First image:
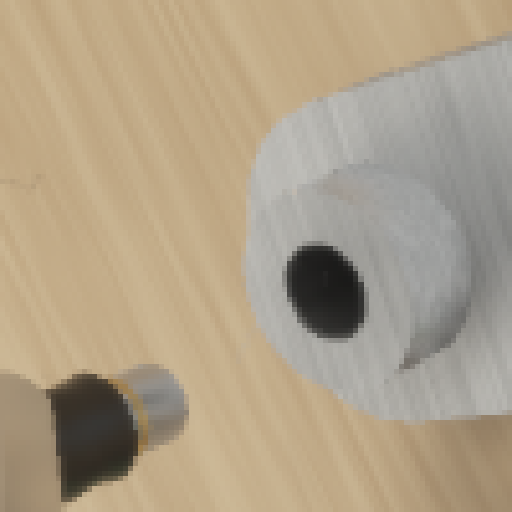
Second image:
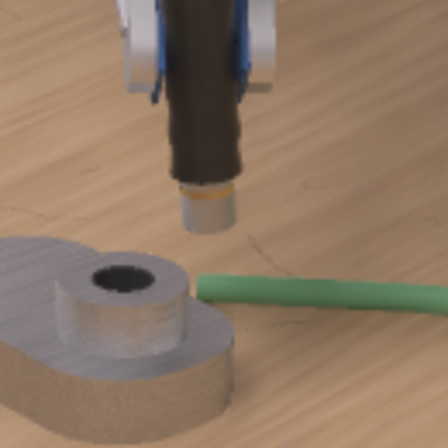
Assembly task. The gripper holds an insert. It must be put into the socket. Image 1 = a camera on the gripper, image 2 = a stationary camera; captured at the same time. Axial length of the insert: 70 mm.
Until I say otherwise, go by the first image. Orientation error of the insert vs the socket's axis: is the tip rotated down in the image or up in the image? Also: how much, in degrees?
down, 3°
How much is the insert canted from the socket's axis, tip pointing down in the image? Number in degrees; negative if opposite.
3
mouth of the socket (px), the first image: [324, 292]
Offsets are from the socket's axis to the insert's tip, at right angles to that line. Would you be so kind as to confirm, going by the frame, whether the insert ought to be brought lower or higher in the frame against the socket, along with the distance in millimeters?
Higher, 2 mm
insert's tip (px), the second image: [209, 223]
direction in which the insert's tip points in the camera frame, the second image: [0.10, 0.87, 0.48]
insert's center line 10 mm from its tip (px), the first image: [76, 435]
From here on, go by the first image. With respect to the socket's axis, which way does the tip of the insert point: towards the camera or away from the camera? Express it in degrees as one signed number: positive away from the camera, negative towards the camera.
4
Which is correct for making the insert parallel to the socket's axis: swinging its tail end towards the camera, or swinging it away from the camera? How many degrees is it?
away, 4°
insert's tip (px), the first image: [158, 401]
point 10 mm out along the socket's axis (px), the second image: [124, 211]
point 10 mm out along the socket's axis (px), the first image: [244, 331]
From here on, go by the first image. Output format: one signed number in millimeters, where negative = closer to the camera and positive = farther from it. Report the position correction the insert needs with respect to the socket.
-13
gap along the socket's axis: 11 mm
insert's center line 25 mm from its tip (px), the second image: [199, 47]
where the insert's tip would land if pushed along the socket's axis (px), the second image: [206, 298]
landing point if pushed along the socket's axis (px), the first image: [244, 358]
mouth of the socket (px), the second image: [123, 278]
